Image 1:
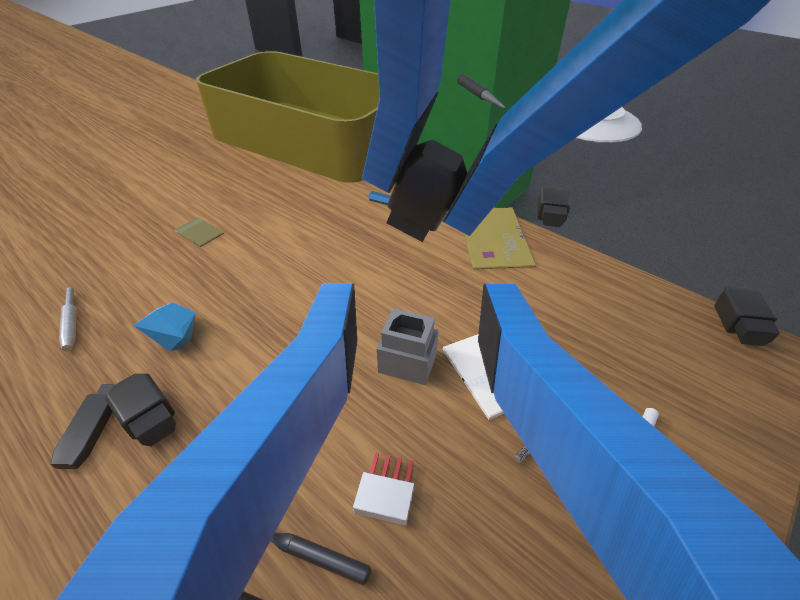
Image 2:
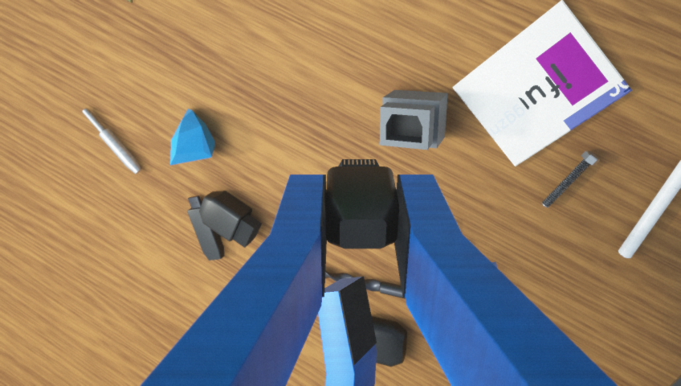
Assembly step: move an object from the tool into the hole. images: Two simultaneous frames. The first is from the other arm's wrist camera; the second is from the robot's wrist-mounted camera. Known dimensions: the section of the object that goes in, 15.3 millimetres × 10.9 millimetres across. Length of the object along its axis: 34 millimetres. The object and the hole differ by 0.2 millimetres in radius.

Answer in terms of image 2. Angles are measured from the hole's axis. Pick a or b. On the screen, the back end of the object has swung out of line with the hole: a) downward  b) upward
a

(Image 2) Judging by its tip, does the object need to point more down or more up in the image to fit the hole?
down

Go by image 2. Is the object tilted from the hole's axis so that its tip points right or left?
left

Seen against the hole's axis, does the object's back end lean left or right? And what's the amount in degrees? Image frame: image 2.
21 degrees right
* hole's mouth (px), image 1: [408, 325]
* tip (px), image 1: [409, 223]
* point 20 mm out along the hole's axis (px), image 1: [408, 294]
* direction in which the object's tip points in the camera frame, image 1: [-0.29, 0.49, 0.82]
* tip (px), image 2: [358, 174]
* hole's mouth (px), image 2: [404, 128]
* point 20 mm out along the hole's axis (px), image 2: [391, 140]
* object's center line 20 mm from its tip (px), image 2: [360, 206]
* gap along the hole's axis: 58.4 mm
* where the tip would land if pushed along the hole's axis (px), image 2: [404, 130]
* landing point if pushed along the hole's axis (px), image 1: [407, 326]
